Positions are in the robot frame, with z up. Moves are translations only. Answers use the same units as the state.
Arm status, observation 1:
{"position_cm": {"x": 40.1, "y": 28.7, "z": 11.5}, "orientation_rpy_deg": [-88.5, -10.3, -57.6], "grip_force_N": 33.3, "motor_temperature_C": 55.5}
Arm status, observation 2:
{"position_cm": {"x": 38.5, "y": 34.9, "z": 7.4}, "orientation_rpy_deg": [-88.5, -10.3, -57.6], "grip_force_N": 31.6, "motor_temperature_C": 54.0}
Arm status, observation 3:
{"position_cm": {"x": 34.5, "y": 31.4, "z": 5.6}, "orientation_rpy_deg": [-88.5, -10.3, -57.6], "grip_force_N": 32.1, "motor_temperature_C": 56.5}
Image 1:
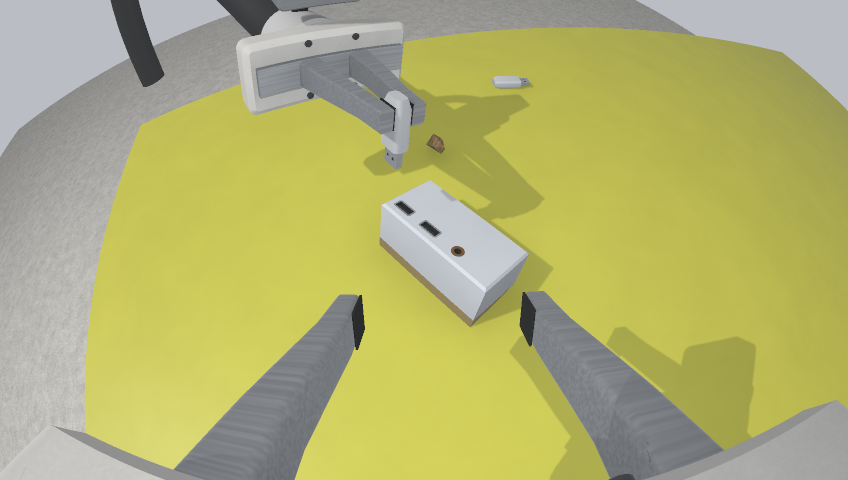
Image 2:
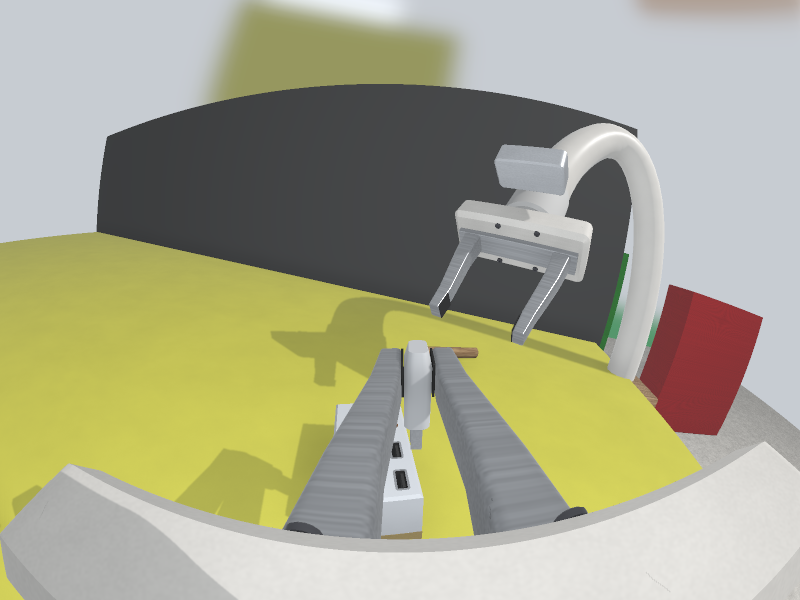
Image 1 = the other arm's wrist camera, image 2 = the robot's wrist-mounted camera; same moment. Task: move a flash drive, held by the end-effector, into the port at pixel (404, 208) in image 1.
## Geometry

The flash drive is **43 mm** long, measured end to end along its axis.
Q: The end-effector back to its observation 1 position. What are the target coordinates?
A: {"x": 40.1, "y": 28.7, "z": 11.5}
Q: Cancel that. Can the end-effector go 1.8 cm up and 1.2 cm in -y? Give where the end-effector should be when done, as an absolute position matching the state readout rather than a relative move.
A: {"x": 34.5, "y": 30.2, "z": 7.4}
